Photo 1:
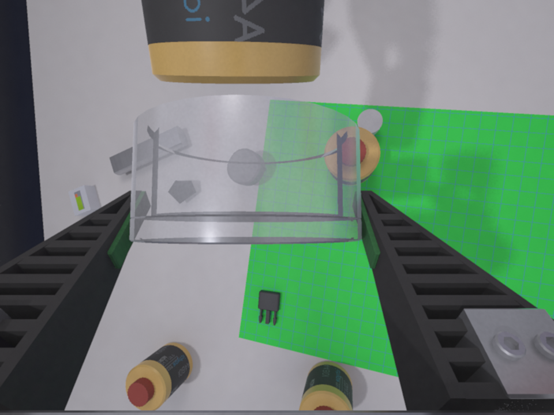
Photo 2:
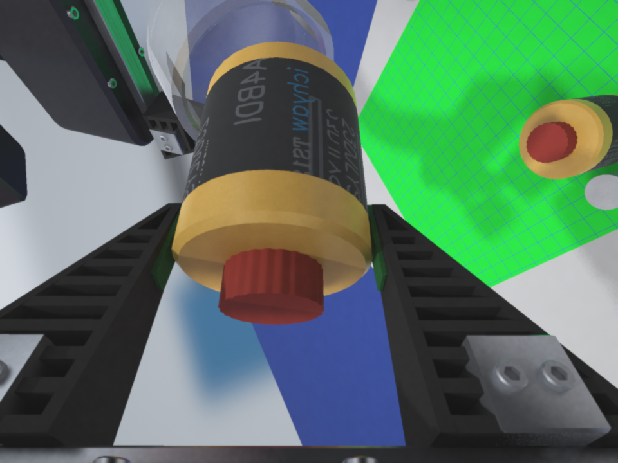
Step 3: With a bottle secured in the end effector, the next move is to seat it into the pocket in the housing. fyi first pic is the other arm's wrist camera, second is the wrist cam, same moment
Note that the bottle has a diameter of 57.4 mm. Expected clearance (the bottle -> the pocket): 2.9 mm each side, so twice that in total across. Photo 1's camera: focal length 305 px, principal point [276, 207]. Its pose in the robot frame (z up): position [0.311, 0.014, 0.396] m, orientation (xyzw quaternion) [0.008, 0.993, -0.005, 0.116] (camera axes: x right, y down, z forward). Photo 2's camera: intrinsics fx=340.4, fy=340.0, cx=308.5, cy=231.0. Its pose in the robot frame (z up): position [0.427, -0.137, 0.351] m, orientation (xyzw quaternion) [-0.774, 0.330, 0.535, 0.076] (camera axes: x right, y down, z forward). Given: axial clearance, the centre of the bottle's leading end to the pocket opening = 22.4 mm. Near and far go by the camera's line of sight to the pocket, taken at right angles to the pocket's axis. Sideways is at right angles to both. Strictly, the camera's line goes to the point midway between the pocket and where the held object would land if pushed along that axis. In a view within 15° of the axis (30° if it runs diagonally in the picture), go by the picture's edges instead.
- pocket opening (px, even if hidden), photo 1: [250, 141]
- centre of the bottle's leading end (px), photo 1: [238, 80]
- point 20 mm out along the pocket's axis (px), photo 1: [250, 86]
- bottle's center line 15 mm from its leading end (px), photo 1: [236, 31]
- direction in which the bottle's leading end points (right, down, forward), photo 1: [-0.01, 0.91, 0.42]
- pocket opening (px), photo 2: [260, 87]
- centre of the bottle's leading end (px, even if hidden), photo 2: [283, 110]
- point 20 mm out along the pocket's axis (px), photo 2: [280, 115]
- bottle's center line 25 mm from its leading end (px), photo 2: [280, 158]
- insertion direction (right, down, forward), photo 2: [-0.48, -0.75, 0.44]
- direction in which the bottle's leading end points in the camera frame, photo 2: [0.00, -0.86, 0.50]
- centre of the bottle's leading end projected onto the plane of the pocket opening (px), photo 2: [259, 78]
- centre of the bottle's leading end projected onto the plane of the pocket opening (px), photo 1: [238, 141]

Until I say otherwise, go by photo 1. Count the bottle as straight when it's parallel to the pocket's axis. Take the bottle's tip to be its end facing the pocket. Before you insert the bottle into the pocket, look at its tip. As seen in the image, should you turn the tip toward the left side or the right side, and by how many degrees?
The left side, 3 degrees

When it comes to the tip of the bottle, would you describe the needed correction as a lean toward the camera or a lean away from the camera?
Toward

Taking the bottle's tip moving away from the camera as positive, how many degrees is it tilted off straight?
29°

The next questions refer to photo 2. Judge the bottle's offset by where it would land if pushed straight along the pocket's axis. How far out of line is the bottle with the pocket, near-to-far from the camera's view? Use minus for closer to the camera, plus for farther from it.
-3.8 mm
